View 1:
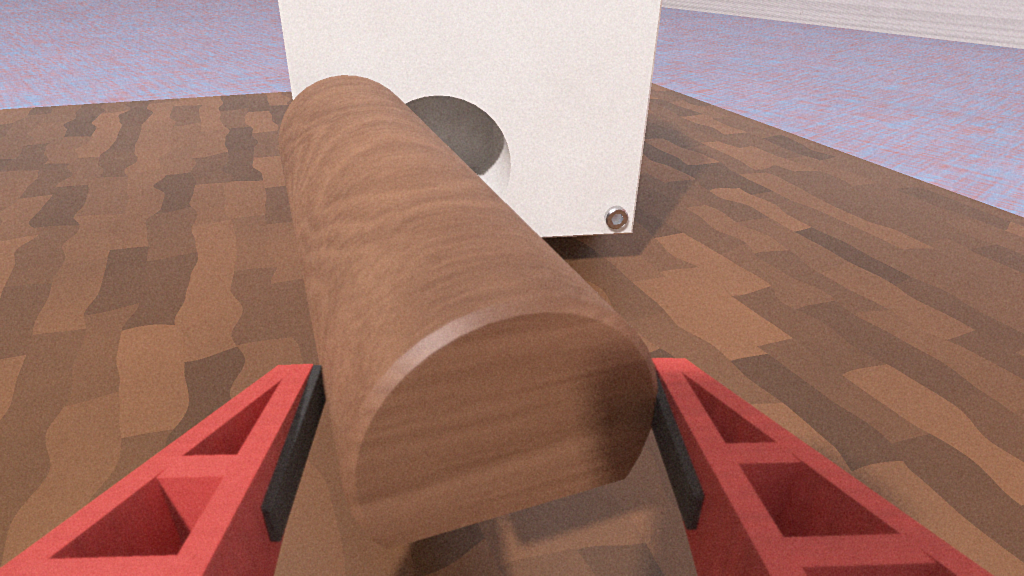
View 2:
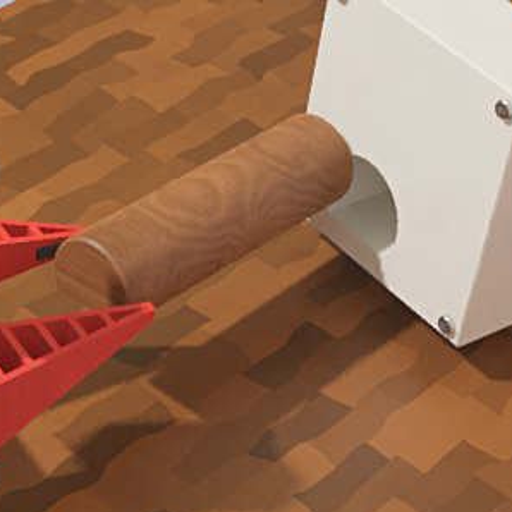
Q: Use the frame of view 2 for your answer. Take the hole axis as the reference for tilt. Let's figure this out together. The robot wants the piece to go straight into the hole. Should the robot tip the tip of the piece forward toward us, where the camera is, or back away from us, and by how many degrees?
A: Forward toward us, 9 degrees.

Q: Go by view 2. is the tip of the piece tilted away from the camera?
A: yes

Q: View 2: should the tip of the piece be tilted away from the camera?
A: no

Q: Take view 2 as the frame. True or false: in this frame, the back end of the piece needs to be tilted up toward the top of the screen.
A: True

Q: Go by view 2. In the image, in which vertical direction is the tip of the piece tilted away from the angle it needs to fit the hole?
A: Up

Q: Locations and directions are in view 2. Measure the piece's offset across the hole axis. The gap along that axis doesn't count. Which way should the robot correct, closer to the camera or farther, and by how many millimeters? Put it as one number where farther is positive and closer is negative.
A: -9.0 mm

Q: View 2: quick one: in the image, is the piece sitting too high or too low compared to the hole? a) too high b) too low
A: a
